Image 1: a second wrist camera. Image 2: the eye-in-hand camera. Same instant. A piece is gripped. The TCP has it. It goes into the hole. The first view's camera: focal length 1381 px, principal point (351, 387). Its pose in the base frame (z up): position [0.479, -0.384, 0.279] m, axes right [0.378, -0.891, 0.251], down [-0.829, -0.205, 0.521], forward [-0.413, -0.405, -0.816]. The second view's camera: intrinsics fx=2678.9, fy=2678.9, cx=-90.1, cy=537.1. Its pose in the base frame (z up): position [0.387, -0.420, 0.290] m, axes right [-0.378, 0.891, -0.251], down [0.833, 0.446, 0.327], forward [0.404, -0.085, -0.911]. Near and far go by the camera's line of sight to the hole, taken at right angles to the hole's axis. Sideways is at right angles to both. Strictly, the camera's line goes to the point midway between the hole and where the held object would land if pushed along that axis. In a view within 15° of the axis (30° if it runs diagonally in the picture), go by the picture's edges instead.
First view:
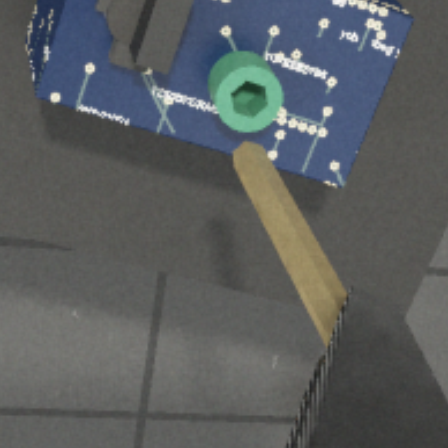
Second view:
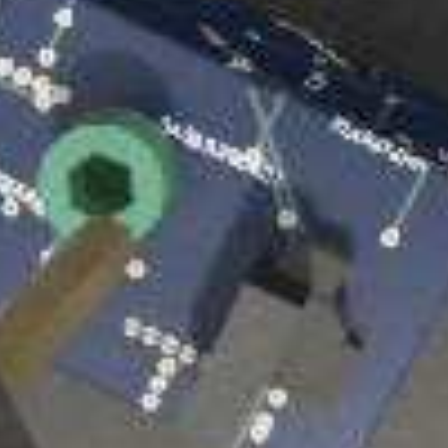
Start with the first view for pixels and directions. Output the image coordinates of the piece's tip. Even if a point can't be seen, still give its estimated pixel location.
(248, 156)

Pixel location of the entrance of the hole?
(249, 99)

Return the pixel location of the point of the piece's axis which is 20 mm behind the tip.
(290, 234)

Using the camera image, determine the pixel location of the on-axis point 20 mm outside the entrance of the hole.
(284, 163)

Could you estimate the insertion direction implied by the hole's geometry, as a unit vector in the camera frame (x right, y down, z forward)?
[-0.25, -0.52, 0.82]

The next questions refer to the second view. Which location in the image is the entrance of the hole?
(100, 187)

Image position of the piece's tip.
(104, 244)

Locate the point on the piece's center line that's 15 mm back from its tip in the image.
(47, 306)

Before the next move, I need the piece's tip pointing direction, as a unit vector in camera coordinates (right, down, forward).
[0.27, -0.32, 0.91]

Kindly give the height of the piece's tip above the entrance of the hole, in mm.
16.4

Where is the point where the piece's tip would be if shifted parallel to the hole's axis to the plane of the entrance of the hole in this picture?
(151, 186)

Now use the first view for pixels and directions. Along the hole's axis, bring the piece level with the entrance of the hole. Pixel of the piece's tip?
(222, 104)
